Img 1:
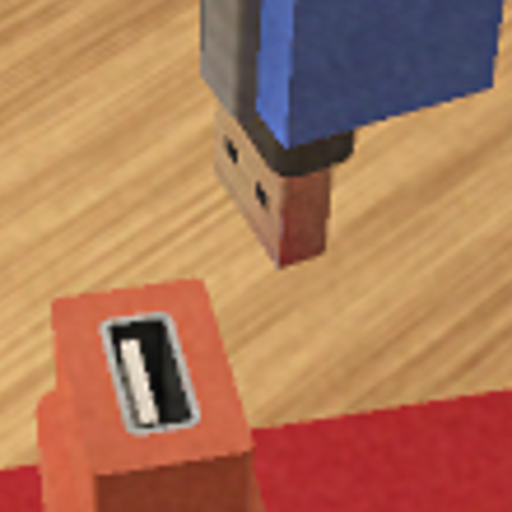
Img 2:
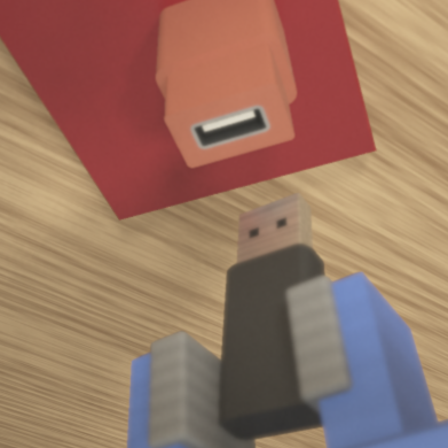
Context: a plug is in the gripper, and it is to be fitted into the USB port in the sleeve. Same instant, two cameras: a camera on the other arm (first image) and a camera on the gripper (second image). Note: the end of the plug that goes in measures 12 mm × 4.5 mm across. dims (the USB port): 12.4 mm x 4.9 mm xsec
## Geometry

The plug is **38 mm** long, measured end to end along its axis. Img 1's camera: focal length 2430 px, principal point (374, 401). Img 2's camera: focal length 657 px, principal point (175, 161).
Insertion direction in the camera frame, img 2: [0.01, -0.66, 0.75]
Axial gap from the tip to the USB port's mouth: 12.3 mm
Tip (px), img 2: (274, 210)
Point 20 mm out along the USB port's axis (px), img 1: (143, 190)

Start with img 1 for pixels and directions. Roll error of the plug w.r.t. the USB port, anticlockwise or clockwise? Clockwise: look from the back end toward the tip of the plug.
Anticlockwise
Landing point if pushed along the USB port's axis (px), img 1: (267, 321)

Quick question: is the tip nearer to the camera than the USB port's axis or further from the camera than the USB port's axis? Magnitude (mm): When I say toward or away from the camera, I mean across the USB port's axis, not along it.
Further, 6.0 mm

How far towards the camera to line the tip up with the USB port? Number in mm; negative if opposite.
6.0
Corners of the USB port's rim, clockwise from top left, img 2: (193, 127), (259, 107), (266, 128), (202, 146)
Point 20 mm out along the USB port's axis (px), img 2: (236, 206)
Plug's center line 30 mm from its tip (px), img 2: (274, 367)
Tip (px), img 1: (268, 212)

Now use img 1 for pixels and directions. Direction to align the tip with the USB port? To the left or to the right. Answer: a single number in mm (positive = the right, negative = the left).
-9.9
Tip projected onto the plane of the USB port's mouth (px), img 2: (267, 163)

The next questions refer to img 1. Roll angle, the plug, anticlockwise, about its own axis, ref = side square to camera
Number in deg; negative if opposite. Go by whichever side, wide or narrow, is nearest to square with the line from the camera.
29
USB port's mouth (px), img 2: (230, 127)
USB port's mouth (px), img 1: (149, 372)

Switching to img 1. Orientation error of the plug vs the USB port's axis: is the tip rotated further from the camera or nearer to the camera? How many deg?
Further, 6°

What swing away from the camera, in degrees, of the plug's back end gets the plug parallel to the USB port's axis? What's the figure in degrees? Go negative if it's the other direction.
6
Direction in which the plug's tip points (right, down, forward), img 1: [-0.08, 0.61, 0.79]

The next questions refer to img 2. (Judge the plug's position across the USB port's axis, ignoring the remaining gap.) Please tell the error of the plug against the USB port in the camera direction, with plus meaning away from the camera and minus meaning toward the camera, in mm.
+9.8 mm

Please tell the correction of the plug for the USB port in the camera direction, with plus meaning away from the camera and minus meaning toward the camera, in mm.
-9.8 mm

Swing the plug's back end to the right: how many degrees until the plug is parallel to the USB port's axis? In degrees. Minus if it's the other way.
6

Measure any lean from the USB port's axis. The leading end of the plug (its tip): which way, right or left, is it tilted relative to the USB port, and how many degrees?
Right, 6°

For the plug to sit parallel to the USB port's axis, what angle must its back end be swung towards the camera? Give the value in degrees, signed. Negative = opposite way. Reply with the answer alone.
2

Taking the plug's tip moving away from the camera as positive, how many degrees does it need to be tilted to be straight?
2°
